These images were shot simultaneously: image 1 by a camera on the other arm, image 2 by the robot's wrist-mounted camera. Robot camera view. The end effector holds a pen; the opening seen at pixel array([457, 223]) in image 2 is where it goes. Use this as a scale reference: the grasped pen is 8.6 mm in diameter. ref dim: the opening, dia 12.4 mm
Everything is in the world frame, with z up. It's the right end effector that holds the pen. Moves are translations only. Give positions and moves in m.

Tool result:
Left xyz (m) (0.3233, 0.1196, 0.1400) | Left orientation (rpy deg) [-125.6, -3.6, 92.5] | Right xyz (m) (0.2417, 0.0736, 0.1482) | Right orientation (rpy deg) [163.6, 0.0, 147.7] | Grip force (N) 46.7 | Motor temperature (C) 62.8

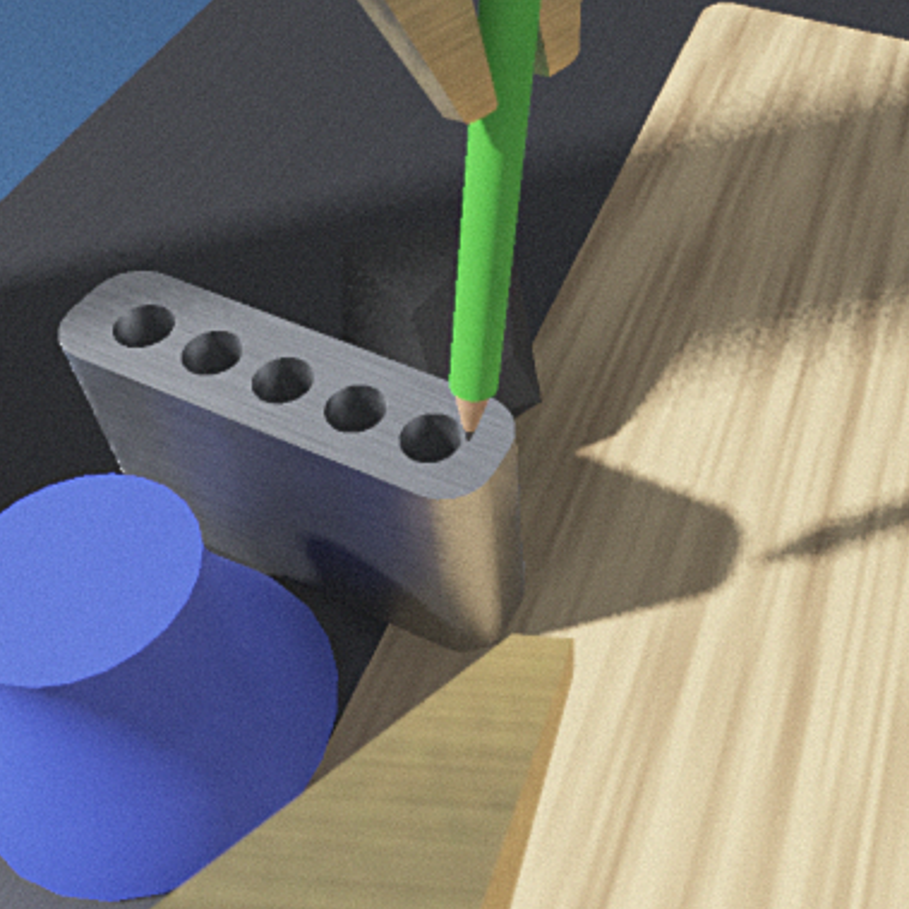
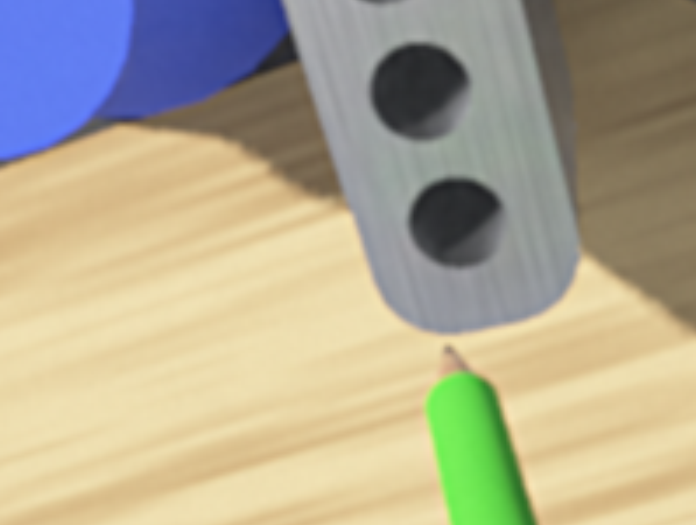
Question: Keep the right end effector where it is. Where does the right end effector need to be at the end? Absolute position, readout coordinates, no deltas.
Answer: (0.2417, 0.0736, 0.1482)
